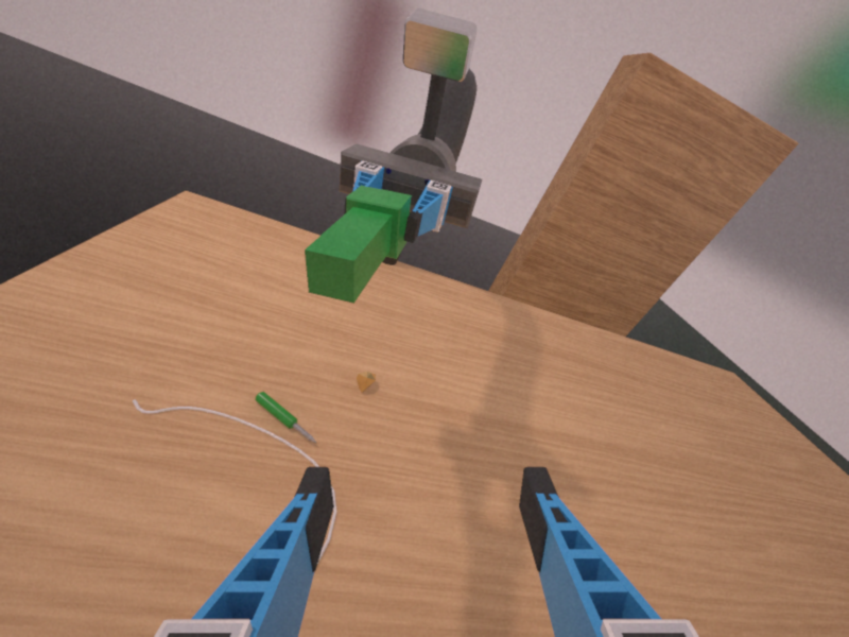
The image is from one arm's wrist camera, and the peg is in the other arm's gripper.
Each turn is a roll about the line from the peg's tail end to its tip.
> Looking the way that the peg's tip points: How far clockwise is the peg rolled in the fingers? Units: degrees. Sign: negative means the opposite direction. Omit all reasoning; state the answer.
4.5
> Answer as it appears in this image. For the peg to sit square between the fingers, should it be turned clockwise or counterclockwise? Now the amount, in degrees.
4.5 degrees clockwise
